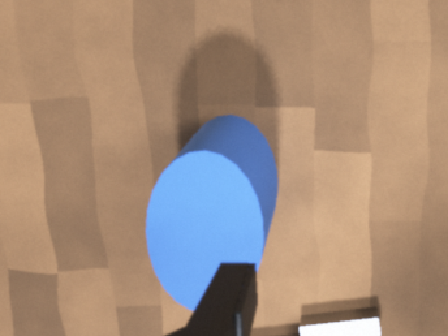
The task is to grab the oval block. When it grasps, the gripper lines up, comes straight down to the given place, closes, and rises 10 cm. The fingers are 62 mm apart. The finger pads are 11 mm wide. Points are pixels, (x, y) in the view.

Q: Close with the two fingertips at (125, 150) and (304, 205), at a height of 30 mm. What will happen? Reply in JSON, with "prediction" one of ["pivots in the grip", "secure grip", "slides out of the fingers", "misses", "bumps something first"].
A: {"prediction": "secure grip"}
